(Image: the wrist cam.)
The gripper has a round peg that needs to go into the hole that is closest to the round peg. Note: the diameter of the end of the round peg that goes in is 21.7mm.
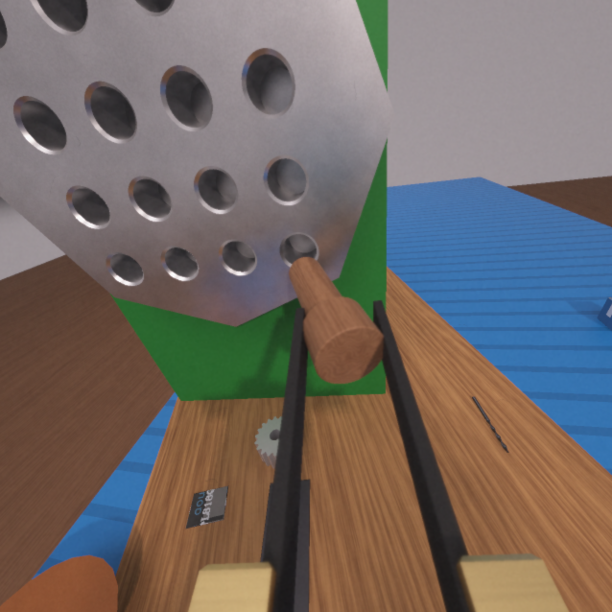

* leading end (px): (305, 272)
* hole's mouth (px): (299, 251)
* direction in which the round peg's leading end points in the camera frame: [-0.28, -0.52, 0.80]
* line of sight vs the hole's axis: 23°
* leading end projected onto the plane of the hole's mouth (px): (305, 270)

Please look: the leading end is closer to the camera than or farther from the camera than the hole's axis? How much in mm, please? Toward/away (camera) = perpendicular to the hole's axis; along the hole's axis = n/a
farther, 10.9 mm

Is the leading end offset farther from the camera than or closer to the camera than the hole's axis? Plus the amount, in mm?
farther, 10.9 mm

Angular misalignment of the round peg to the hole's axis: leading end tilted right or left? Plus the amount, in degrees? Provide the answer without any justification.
left, 19°

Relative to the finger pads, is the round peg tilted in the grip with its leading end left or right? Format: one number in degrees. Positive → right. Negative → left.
-16
